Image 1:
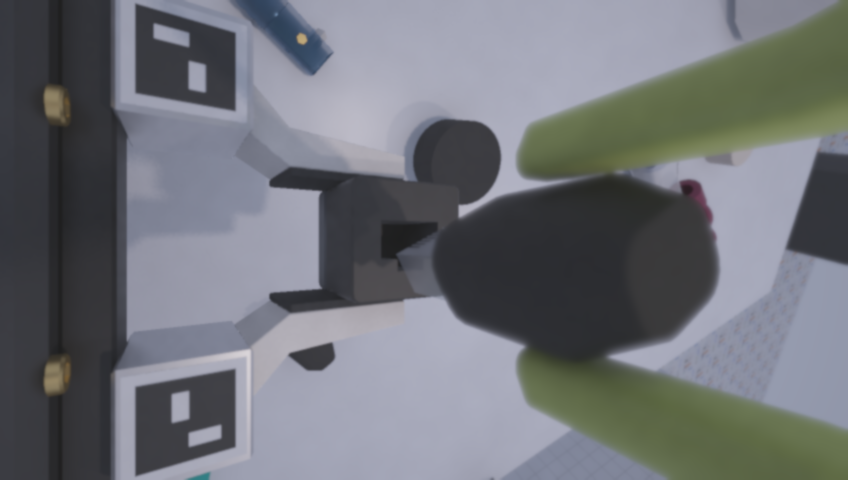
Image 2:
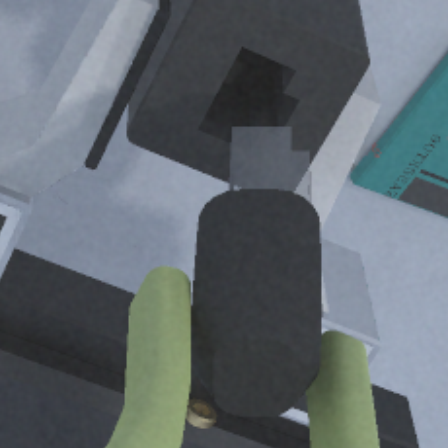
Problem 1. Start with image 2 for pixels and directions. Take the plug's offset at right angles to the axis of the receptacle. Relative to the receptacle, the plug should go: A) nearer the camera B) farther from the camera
A
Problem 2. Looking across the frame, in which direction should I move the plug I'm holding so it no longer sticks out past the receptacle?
To the left.
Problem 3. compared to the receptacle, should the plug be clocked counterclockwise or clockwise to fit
clockwise
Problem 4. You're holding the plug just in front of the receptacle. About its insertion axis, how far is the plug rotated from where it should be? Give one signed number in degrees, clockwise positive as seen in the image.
-27°
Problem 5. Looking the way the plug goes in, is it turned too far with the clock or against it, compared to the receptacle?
Against it
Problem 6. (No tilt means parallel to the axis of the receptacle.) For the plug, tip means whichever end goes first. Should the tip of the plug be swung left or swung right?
It should be swung left.
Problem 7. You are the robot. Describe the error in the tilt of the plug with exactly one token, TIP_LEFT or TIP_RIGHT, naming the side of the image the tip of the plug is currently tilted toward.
TIP_RIGHT
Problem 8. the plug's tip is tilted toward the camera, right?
yes
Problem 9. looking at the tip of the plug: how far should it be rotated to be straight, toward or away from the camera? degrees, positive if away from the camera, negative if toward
+4°
